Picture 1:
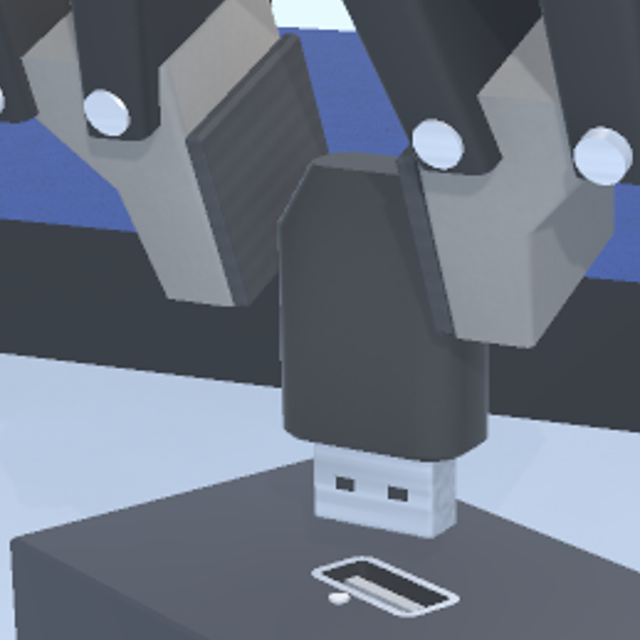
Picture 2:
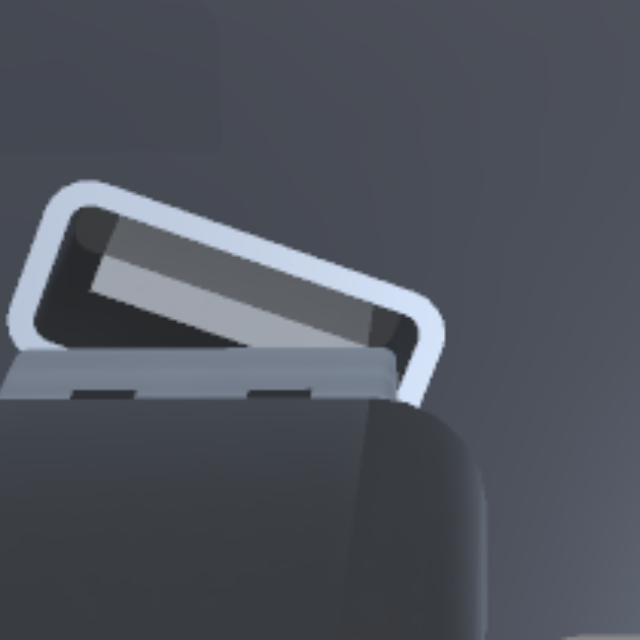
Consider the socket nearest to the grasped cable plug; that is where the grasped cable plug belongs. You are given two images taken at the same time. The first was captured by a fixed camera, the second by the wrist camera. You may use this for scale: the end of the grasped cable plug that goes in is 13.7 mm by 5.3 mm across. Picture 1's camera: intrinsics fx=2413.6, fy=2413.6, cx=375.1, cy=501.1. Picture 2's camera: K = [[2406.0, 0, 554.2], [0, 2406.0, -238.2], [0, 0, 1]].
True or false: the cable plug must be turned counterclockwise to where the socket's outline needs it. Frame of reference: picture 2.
False
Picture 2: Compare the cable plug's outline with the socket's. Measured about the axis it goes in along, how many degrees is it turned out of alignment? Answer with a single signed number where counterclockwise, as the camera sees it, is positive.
+21 degrees
